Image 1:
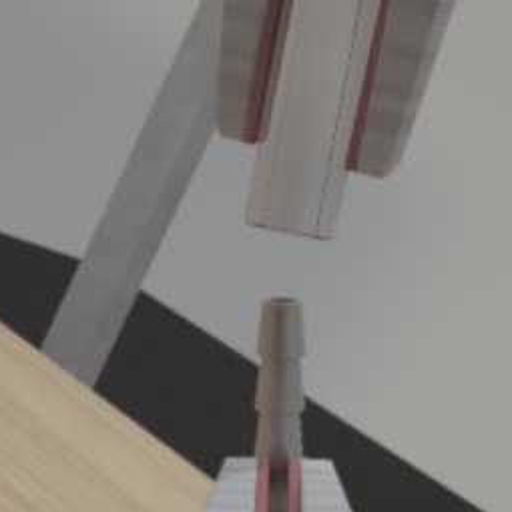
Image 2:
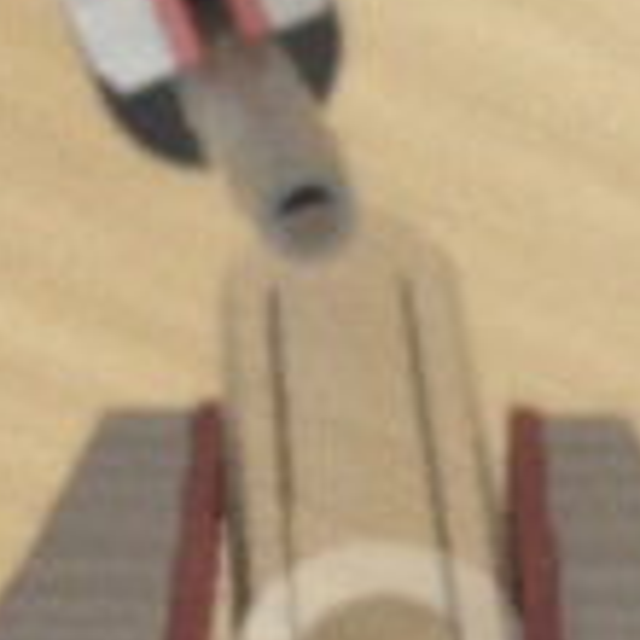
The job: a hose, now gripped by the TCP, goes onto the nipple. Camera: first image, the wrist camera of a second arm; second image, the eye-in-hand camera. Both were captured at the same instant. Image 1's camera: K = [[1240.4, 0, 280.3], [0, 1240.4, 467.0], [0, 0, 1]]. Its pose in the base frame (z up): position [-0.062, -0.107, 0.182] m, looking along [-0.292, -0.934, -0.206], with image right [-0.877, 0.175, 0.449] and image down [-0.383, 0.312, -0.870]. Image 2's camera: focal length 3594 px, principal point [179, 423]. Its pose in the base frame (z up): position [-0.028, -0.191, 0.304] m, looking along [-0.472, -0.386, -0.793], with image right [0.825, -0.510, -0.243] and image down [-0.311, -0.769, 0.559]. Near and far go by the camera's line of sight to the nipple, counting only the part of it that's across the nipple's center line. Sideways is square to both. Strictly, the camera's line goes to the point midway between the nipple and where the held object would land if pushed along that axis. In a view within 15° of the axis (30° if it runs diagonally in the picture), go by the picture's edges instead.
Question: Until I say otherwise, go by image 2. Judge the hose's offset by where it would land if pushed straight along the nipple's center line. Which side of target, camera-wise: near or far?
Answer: Far.
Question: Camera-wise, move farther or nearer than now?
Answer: Nearer
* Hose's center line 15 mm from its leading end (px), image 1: [313, 99]
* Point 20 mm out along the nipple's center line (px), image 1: [286, 122]
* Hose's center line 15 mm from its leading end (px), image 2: [359, 485]
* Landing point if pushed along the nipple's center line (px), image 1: [287, 298]
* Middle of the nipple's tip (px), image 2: [308, 215]
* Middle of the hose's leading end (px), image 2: [339, 309]
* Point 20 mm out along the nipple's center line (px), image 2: [396, 373]
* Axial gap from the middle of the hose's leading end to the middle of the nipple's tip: 8 mm
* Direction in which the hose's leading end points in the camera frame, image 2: [-0.01, -0.49, 0.87]
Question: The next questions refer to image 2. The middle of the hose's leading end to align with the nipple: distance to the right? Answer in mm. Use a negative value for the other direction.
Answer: +1
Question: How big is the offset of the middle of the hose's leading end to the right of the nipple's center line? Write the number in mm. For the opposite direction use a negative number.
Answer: -1
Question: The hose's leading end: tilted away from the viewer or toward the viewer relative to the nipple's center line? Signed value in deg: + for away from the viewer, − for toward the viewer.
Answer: -3
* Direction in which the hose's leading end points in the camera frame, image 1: [-0.19, 0.95, 0.23]
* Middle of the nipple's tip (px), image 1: [282, 300]
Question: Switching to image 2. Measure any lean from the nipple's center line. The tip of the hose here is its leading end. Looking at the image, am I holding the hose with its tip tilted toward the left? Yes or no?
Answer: No
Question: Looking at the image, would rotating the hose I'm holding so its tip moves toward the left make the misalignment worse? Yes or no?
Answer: No
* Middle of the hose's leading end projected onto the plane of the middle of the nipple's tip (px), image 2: [308, 251]
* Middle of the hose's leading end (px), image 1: [289, 231]
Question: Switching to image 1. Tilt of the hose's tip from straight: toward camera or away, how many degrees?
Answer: Toward, 5°
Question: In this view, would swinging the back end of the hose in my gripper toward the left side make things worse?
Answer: No
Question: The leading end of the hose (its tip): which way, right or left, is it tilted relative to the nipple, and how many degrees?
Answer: Left, 9°
